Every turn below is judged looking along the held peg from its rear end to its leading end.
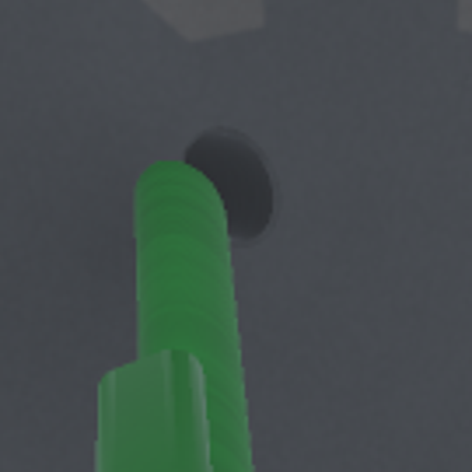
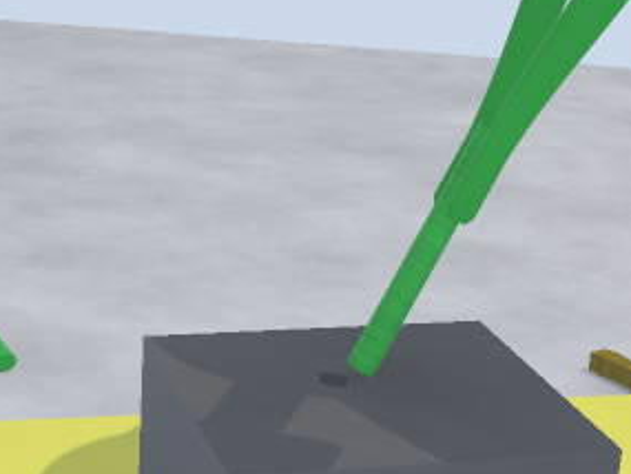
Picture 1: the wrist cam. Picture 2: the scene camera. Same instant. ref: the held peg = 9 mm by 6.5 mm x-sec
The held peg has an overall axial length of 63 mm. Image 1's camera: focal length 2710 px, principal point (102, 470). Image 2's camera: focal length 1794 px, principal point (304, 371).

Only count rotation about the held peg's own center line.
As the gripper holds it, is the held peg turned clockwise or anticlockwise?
Anticlockwise
